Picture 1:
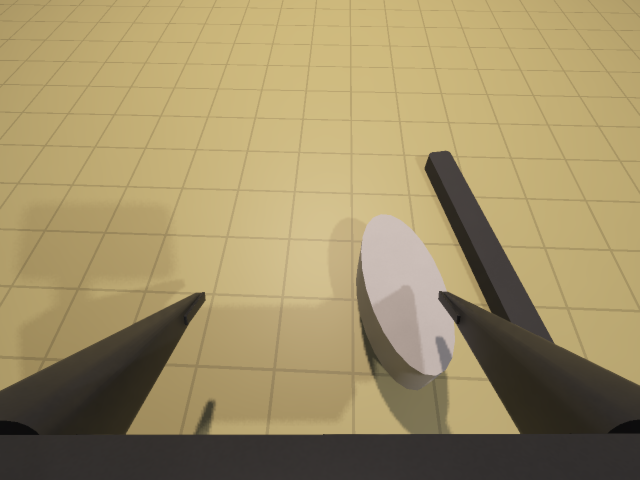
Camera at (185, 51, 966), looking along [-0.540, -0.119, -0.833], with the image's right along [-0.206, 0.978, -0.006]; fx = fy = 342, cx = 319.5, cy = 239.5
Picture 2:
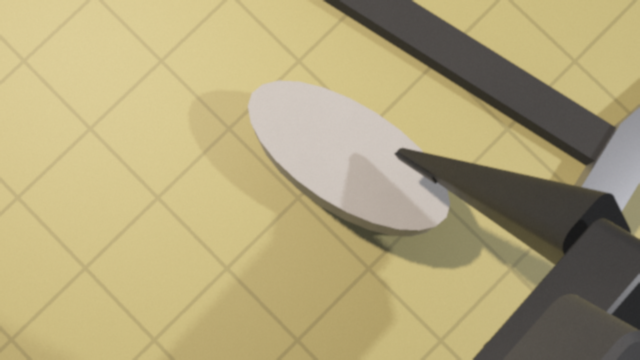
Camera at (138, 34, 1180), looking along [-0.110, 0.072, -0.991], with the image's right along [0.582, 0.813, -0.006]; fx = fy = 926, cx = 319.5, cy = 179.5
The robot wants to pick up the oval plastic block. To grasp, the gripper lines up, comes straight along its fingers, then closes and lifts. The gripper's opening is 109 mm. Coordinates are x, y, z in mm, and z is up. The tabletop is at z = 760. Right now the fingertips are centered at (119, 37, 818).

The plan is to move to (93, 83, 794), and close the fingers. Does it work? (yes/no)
yes

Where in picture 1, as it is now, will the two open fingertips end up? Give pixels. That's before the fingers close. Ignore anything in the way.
(314, 286) and (512, 285)

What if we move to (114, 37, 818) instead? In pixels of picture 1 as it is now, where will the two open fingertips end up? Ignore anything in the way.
(210, 285) and (438, 284)

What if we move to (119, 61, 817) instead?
(255, 306) and (491, 305)

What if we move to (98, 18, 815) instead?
(188, 253) and (399, 252)

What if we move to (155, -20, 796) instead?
(79, 359) and (303, 358)

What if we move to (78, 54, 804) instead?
(269, 244) and (463, 243)
